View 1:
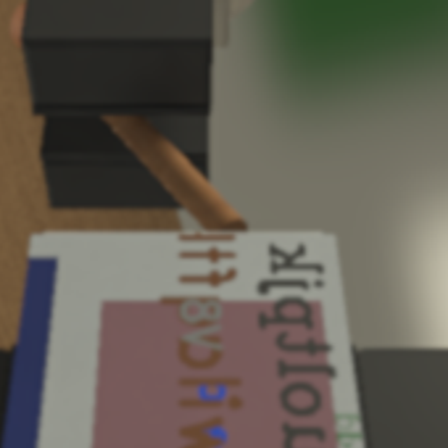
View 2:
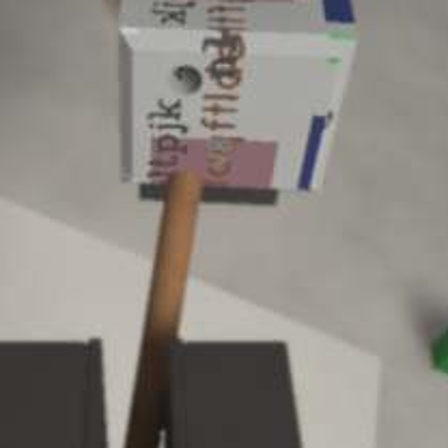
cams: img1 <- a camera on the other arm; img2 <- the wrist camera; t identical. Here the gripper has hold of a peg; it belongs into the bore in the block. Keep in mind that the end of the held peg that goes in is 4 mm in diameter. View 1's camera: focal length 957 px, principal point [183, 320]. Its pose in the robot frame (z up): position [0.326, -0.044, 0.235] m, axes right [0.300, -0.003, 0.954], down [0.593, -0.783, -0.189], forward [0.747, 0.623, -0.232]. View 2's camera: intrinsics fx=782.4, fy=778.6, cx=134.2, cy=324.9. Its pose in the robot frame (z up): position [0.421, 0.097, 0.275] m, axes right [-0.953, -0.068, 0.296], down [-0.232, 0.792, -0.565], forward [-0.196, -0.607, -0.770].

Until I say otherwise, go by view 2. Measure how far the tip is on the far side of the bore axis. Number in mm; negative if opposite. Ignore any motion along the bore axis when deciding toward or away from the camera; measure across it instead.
+1

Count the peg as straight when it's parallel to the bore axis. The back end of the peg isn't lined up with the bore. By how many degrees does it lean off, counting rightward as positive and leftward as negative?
-6°

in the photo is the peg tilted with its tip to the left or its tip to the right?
right

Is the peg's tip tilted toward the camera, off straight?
Yes.

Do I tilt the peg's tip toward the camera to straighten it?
No.
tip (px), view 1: [232, 234]
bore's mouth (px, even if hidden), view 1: [248, 360]
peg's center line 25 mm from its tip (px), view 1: [131, 125]
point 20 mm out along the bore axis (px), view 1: [241, 218]
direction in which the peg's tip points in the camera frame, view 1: [0.49, 0.61, -0.62]
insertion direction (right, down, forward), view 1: [0.00, 0.78, -0.62]
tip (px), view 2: [185, 178]
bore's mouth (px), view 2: [185, 80]
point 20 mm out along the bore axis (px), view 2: [180, 188]
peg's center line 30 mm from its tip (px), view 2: [142, 440]
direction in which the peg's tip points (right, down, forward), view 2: [0.16, -0.98, 0.14]
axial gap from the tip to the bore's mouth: 17 mm
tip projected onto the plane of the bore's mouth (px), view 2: [189, 88]
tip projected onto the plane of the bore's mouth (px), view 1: [238, 357]

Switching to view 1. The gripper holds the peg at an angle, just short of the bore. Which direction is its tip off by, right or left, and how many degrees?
Right, 30 degrees

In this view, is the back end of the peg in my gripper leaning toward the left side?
Yes
